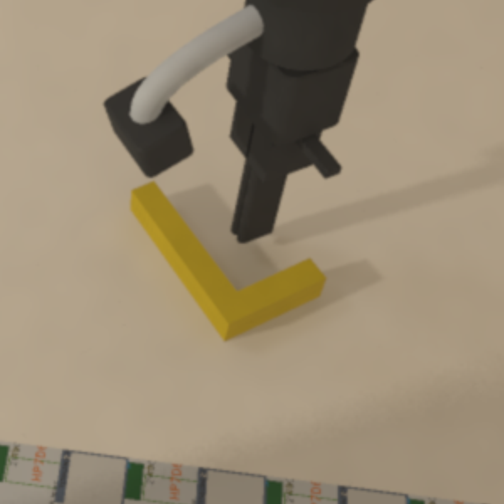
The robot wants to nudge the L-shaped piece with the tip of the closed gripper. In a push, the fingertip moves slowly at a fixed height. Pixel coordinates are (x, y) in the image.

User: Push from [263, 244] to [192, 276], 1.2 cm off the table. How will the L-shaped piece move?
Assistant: It slides along with almost no turn.
